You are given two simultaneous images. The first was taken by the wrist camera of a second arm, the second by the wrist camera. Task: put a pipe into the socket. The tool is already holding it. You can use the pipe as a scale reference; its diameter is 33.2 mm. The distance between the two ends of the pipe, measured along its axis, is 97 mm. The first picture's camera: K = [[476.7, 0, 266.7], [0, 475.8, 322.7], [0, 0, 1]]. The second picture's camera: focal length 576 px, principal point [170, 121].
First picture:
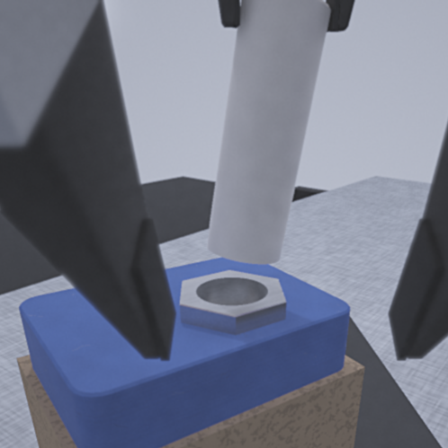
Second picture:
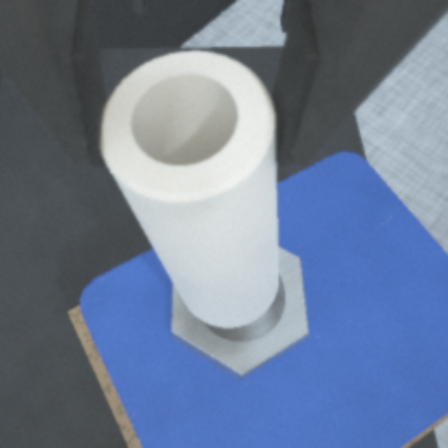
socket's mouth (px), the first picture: [232, 290]
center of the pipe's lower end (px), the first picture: [243, 251]
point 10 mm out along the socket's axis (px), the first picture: [232, 270]
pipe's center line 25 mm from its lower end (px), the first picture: [253, 195]
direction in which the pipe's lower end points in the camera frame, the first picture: [-0.18, 0.90, 0.39]
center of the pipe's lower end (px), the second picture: [227, 275]
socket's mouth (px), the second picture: [238, 292]
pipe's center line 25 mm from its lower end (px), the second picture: [220, 249]
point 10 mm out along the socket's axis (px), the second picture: [241, 283]
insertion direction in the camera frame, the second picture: [0.00, 0.57, 0.82]
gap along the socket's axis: 19 mm
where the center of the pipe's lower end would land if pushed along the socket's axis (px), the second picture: [223, 293]
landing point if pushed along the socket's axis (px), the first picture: [243, 290]
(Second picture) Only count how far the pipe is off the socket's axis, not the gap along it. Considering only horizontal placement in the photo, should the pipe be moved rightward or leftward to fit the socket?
It should be moved rightward.
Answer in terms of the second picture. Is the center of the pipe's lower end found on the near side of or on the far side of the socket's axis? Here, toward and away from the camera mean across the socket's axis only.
near side
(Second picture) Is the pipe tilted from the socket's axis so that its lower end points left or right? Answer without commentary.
right
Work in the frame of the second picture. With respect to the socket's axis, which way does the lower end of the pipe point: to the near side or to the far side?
far side
